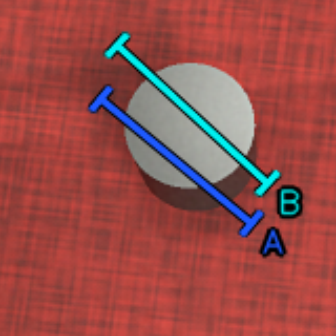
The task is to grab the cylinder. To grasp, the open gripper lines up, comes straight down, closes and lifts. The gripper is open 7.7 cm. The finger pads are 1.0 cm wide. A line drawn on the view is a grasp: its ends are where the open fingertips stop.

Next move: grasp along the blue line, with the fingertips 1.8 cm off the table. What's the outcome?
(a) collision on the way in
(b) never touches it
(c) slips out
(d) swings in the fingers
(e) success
e
